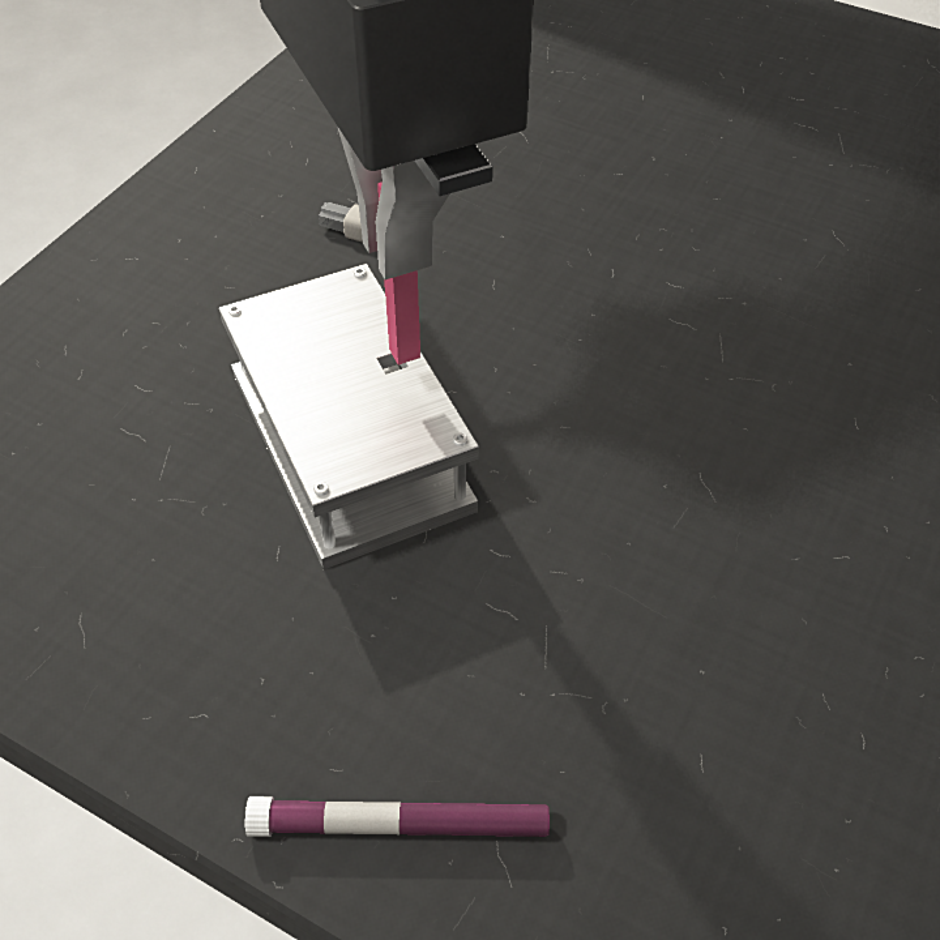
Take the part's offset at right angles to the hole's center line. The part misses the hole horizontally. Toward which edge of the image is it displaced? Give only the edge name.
right
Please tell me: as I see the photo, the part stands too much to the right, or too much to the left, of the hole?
Too much to the right
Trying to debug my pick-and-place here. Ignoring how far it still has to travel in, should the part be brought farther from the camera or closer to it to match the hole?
Farther
